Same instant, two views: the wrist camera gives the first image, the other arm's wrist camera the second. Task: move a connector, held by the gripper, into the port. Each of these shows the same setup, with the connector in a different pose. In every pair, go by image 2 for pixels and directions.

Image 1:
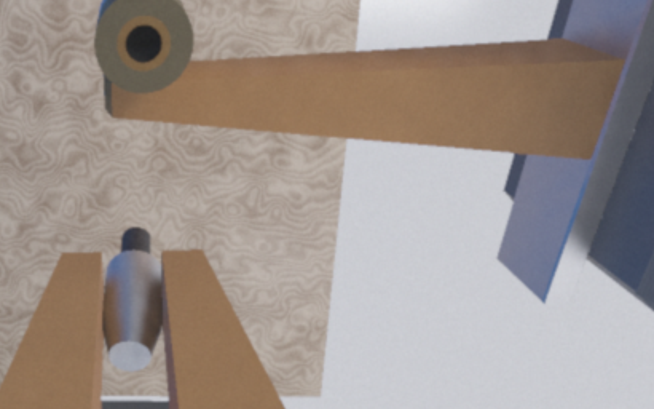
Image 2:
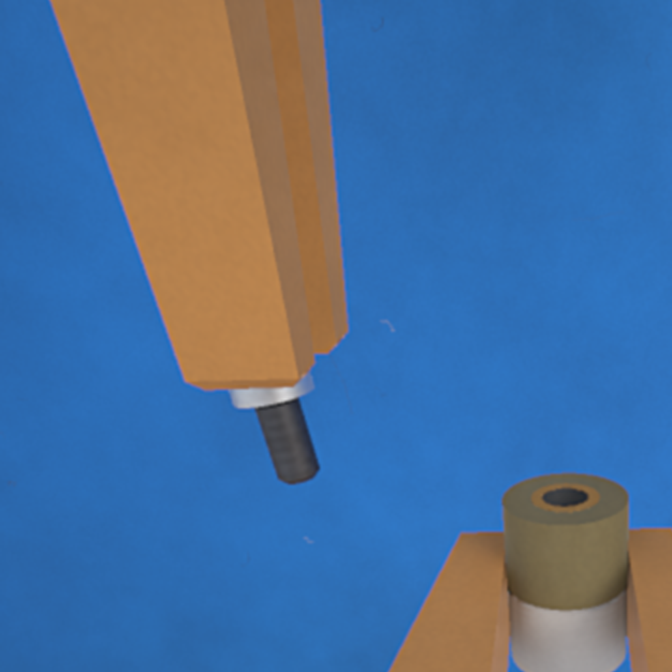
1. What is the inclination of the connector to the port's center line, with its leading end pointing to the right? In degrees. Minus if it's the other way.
7
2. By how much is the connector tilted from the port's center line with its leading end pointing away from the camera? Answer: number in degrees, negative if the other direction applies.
-4
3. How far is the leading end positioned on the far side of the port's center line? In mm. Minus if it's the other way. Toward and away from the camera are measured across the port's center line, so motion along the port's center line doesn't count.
7.9
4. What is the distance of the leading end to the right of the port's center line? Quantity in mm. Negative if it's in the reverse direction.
-33.2

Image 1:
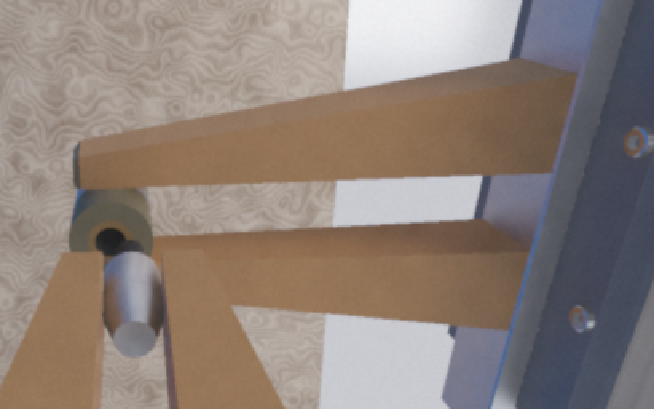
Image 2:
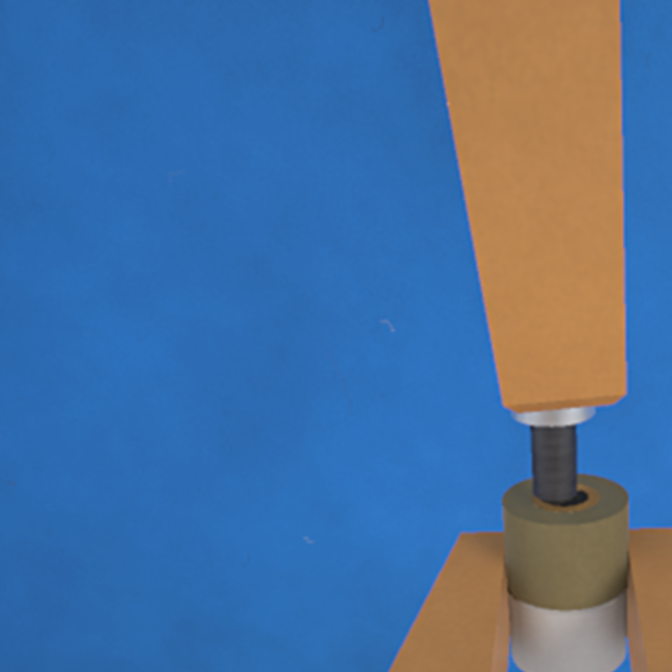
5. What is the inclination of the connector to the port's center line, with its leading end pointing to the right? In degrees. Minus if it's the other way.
0
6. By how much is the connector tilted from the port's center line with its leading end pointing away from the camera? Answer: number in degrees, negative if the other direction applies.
1
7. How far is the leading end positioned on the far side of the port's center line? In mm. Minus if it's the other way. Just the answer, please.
-3.6
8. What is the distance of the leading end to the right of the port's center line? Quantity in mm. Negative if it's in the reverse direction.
-1.2

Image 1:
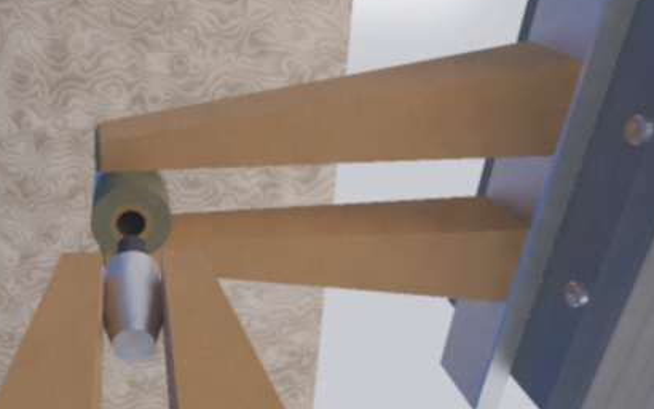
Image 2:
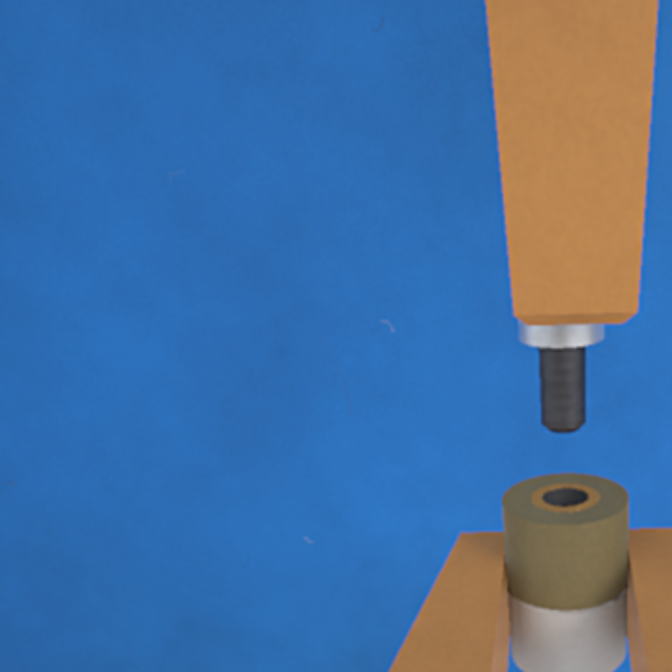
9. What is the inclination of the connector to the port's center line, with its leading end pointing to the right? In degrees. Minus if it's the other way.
0
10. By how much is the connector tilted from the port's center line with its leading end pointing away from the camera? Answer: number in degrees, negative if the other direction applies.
0
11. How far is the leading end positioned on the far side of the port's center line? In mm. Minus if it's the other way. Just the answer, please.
0.0
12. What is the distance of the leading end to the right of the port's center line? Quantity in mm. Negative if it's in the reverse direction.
0.0
